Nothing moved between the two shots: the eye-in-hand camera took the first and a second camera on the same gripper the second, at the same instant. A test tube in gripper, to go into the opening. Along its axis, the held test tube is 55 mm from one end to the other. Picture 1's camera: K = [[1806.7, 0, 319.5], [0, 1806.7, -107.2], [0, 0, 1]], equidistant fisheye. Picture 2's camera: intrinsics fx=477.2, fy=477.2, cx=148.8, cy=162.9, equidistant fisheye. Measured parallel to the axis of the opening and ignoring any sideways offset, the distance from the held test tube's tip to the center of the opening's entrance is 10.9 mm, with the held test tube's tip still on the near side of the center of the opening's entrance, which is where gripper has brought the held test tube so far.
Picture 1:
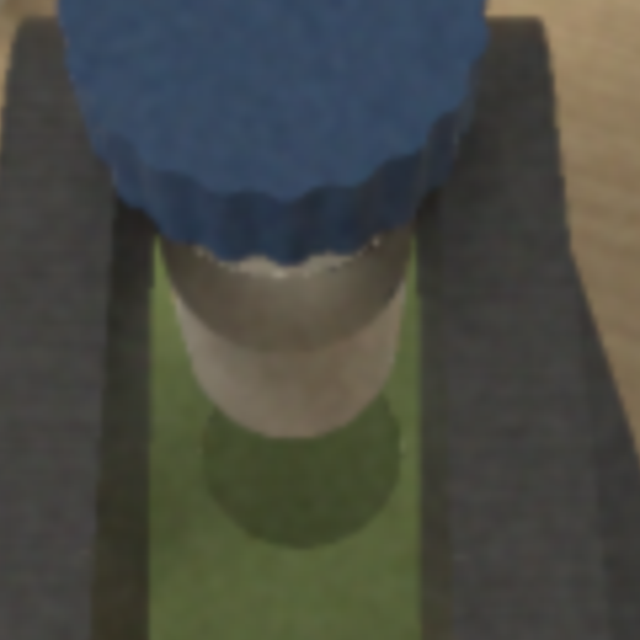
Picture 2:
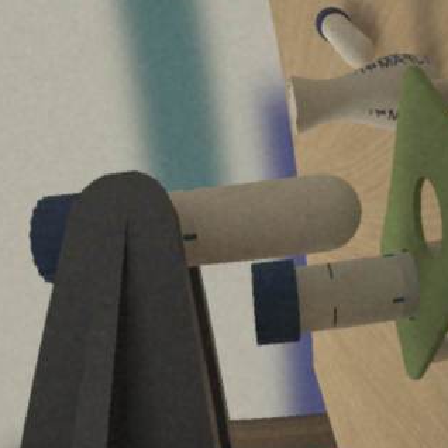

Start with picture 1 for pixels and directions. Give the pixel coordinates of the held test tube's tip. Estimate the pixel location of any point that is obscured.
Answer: x=293, y=359
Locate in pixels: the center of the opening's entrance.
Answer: x=301, y=450
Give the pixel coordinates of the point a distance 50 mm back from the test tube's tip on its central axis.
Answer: x=276, y=44
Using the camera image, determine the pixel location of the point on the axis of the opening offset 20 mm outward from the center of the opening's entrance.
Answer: x=298, y=385
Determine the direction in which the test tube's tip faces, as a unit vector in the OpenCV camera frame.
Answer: [0.00, 0.49, 0.87]
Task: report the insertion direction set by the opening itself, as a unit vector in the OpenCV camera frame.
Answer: [0.00, 0.49, 0.87]
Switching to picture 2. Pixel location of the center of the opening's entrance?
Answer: x=426, y=219
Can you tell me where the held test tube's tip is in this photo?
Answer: x=360, y=207
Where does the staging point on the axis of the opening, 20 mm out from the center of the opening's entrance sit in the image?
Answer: x=310, y=235
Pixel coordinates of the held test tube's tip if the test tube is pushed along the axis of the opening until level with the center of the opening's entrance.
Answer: x=420, y=199
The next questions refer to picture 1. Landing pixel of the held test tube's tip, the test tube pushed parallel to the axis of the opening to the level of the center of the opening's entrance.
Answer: x=295, y=397
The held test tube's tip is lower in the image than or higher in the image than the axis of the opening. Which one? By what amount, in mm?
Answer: higher, 3.9 mm
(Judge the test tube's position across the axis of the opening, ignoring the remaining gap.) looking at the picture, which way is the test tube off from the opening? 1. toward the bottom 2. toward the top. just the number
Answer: 2
